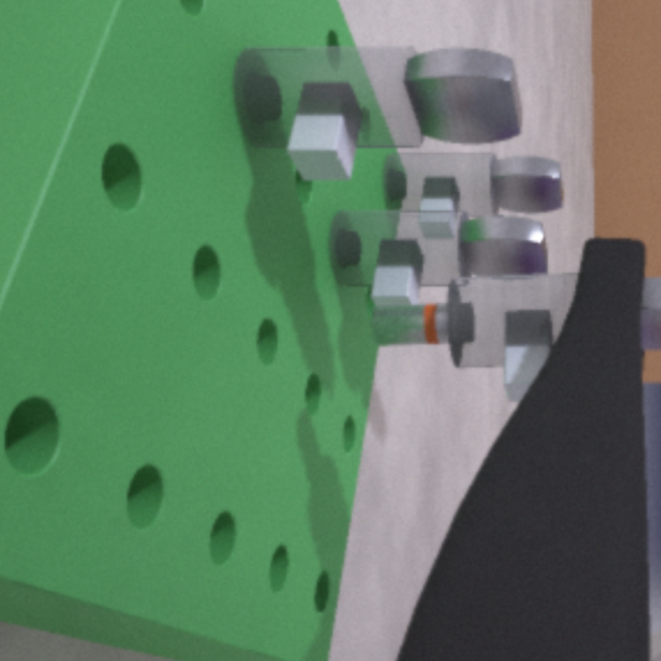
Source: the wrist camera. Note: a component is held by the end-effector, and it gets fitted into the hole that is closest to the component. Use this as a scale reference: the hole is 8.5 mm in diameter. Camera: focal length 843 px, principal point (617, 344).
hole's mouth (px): (268, 342)
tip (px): (376, 326)
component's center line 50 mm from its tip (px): (649, 315)
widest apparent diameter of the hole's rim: 47 px
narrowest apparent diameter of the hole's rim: 21 px
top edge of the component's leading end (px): (375, 305)
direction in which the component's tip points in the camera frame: [-1.00, 0.04, -0.01]
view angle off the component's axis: 75 deg
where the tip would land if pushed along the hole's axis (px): (278, 325)
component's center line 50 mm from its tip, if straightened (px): (649, 327)

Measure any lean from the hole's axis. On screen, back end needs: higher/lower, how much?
Lower, 3°

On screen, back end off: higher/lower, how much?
Higher, 3°

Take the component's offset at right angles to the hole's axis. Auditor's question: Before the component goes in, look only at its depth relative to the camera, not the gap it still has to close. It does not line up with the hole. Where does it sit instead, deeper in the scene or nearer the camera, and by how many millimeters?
Deeper in the scene, 3.9 mm

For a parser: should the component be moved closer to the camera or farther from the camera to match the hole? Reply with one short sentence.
It should be moved closer to the camera.

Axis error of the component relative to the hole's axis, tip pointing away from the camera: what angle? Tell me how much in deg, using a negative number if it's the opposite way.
-3

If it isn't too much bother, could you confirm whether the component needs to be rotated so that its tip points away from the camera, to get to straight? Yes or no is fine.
Yes
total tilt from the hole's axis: 4 deg
